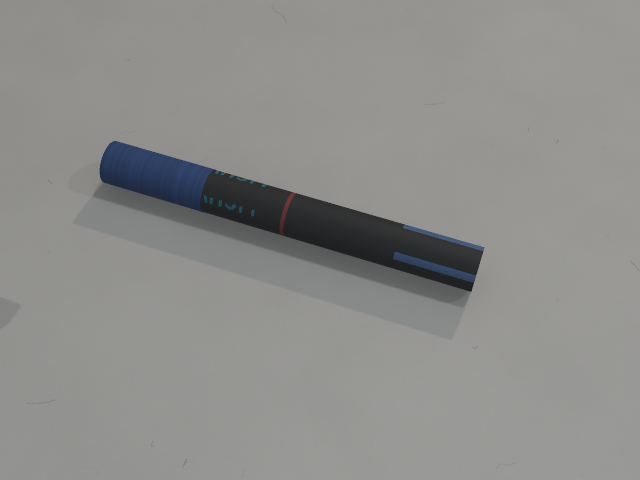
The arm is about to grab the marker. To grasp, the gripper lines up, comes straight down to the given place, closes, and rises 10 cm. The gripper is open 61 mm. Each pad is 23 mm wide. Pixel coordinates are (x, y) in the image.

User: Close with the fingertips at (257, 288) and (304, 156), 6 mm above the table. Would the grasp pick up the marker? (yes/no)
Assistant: yes
